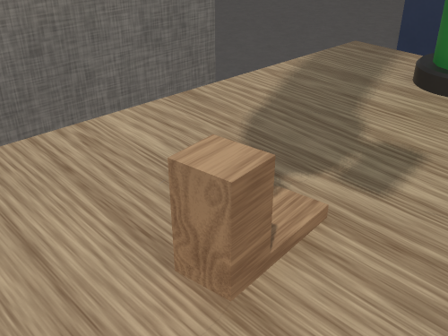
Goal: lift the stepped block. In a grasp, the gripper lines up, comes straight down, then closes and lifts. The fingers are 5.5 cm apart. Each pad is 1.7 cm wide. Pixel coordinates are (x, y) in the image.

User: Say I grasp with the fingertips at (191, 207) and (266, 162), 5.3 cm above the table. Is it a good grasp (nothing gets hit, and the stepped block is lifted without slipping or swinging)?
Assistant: Yes.
